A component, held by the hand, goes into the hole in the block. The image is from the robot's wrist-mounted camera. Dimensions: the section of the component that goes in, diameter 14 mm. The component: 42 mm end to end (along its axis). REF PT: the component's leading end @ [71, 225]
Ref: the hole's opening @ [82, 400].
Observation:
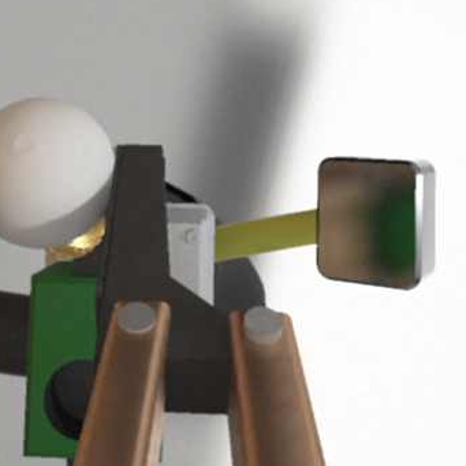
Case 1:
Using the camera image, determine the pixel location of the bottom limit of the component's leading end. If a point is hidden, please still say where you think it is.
[68, 259]
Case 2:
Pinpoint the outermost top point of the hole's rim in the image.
[82, 359]
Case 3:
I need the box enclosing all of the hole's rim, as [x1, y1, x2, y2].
[43, 359, 121, 440]
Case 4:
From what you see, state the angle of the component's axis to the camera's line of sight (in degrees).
20°
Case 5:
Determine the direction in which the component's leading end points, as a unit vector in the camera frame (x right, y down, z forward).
[0.08, 0.45, 0.89]
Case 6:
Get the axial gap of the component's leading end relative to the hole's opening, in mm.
2.2 mm
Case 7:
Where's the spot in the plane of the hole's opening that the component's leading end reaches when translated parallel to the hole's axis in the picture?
[72, 225]
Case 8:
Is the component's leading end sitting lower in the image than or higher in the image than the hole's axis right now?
Higher
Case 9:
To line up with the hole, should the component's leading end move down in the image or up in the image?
Down
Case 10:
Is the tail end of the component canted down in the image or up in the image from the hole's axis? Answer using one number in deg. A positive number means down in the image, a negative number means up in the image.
-19
